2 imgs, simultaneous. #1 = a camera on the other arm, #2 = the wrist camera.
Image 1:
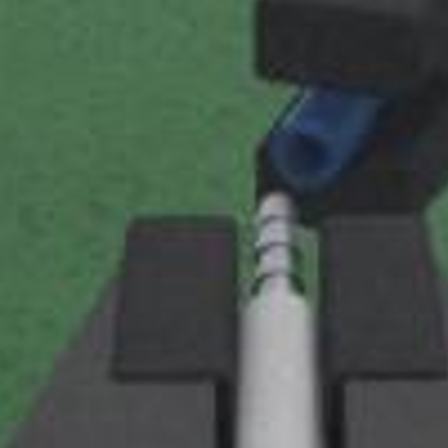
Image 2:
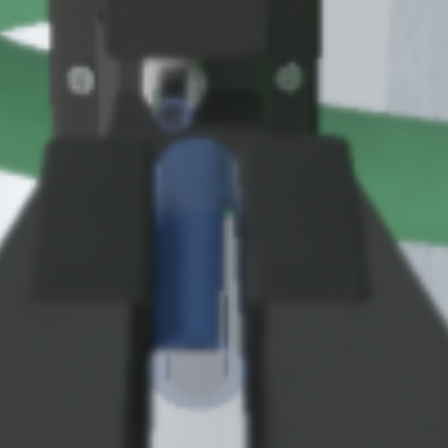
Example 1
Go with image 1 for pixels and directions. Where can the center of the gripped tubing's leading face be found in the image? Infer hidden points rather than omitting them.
(304, 156)
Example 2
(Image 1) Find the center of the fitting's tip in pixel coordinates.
(278, 210)
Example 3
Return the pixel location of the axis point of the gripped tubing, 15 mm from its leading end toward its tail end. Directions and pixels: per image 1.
(346, 95)
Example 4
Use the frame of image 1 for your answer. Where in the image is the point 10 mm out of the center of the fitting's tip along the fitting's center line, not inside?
(277, 162)
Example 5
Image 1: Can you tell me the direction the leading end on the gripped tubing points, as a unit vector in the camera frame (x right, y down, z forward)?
[-0.31, 0.55, -0.78]
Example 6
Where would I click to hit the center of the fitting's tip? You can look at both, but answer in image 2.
(173, 114)
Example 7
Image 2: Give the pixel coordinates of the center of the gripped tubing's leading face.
(197, 172)
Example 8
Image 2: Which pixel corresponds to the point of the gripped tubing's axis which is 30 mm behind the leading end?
(198, 361)
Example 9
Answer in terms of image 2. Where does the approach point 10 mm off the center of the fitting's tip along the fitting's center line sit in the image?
(173, 132)
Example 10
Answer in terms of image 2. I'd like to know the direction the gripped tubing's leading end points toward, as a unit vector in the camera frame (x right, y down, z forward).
[0.00, -0.56, 0.83]
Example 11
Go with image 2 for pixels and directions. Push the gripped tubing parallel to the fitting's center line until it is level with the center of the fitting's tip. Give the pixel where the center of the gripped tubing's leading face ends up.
(195, 141)
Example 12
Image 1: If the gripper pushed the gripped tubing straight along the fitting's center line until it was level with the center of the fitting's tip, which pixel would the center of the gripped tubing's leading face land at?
(307, 231)
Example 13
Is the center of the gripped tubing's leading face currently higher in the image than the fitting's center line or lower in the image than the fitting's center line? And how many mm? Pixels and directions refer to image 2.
lower, 3 mm
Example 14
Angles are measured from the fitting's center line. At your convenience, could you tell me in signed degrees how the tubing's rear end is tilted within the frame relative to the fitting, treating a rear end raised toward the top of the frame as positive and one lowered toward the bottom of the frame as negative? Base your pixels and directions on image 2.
-18°
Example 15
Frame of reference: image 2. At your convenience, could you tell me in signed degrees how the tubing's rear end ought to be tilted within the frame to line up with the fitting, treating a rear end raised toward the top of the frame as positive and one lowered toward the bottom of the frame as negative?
+18°
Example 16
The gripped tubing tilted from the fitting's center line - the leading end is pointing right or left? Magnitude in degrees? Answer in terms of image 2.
0°
